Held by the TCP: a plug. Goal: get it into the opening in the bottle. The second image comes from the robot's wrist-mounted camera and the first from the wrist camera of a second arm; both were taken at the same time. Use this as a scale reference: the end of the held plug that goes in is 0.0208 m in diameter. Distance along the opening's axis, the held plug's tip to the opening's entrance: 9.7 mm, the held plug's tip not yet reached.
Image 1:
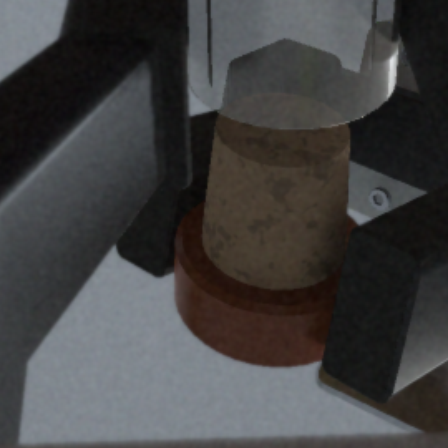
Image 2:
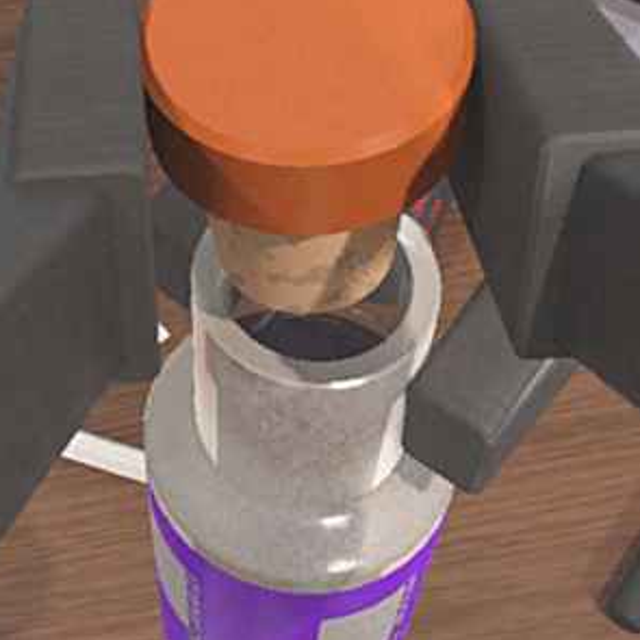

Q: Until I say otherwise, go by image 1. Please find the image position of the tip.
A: (282, 127)

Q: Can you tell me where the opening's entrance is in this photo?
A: (289, 75)

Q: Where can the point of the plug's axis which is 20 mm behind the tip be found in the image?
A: (273, 240)

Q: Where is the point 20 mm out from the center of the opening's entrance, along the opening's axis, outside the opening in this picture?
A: (286, 197)

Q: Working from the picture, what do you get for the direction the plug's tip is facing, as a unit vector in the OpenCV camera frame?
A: [0.01, -0.89, -0.46]

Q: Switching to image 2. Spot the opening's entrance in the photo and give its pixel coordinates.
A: (314, 276)

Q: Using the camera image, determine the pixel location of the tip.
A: (304, 238)

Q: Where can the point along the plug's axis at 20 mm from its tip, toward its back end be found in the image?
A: (303, 113)

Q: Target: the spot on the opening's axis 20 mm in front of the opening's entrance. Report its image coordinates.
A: (326, 167)

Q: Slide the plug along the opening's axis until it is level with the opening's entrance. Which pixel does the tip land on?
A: (299, 287)

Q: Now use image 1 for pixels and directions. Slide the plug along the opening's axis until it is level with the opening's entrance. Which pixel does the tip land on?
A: (283, 67)

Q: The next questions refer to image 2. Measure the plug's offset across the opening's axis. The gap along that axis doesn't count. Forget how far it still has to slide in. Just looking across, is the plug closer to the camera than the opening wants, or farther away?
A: closer

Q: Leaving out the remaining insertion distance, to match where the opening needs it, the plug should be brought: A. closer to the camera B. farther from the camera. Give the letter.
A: B

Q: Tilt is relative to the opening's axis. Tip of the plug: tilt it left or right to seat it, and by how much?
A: Left by 3°

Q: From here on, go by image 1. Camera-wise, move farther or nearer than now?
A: Nearer

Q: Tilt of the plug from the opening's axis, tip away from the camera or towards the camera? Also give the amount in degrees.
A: 1° towards

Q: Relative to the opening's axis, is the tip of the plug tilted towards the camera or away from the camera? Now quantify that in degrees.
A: 1° towards
